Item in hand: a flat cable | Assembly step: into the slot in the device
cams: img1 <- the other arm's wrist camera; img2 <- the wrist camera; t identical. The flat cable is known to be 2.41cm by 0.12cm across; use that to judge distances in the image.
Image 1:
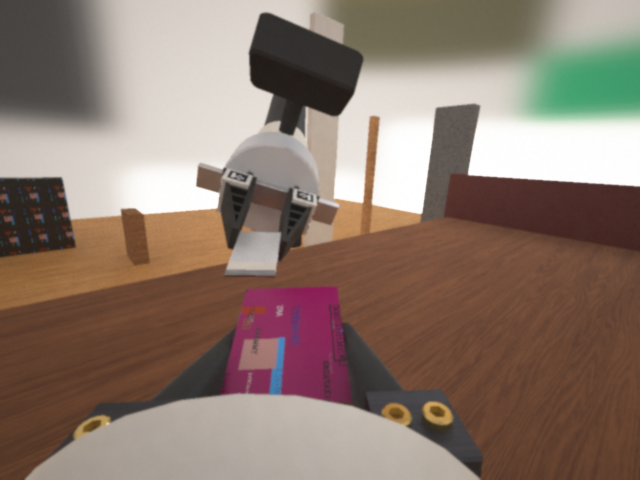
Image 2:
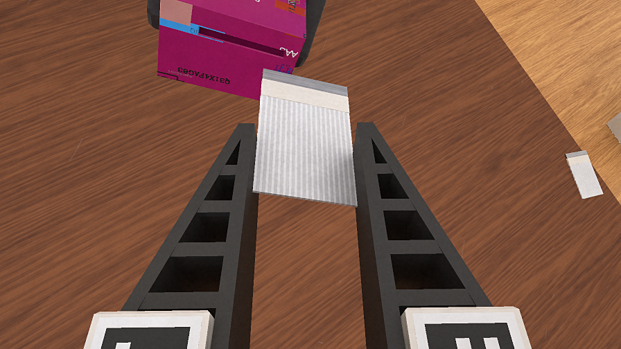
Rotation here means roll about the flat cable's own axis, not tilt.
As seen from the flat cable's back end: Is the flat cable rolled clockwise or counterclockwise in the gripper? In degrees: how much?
Clockwise, 16.5°
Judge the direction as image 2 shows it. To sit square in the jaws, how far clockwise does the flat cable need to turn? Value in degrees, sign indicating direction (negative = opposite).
-16.5
